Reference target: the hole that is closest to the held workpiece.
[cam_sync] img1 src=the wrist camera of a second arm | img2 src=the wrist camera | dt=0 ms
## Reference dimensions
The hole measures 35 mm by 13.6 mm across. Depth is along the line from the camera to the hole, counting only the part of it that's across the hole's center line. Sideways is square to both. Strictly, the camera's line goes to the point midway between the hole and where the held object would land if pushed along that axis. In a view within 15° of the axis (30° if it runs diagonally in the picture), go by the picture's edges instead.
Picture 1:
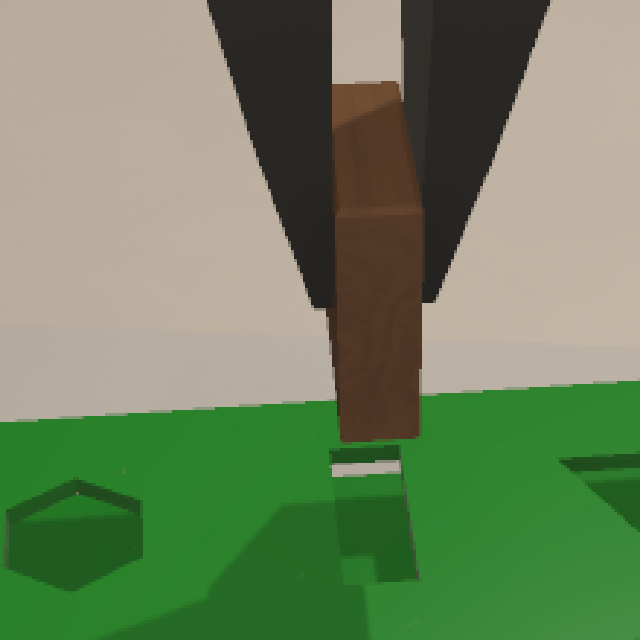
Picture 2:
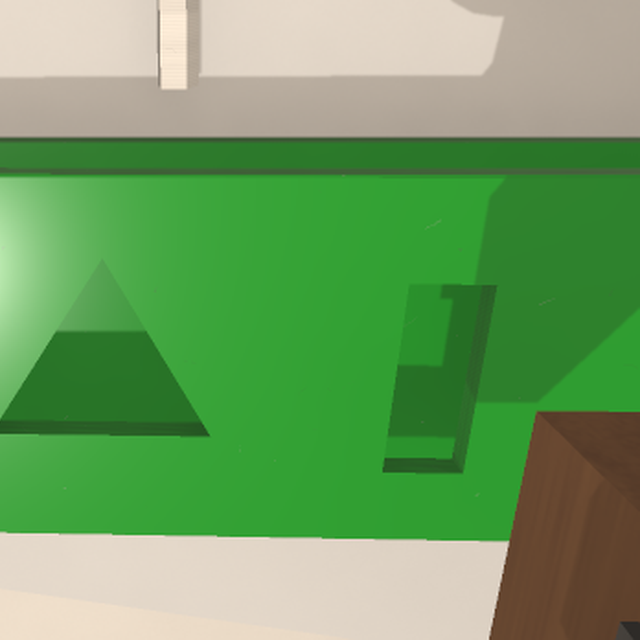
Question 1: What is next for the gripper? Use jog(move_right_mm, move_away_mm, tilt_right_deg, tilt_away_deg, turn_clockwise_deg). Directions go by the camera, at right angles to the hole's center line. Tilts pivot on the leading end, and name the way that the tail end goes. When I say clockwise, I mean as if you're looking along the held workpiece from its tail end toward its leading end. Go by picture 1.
jog(0.1, -0.2, 0, 0, 0)

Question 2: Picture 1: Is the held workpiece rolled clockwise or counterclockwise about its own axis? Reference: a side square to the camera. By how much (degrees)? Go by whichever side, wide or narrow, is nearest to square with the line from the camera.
counterclockwise, 5 degrees
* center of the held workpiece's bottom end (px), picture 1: [371, 375]
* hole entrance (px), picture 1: [372, 512]
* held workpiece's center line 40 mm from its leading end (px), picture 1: [368, 179]
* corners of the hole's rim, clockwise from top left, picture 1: [328, 449], [399, 444], [419, 579], [343, 585]
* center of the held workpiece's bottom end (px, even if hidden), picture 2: [560, 529]
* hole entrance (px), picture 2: [437, 382]
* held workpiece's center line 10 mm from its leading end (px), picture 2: [615, 594]
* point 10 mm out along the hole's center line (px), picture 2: [466, 417]
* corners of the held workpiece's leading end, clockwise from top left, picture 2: [538, 413], [635, 414], [579, 634], [492, 632]
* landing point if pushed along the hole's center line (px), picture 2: [437, 383]
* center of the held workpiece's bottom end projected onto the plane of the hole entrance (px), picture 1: [372, 511]
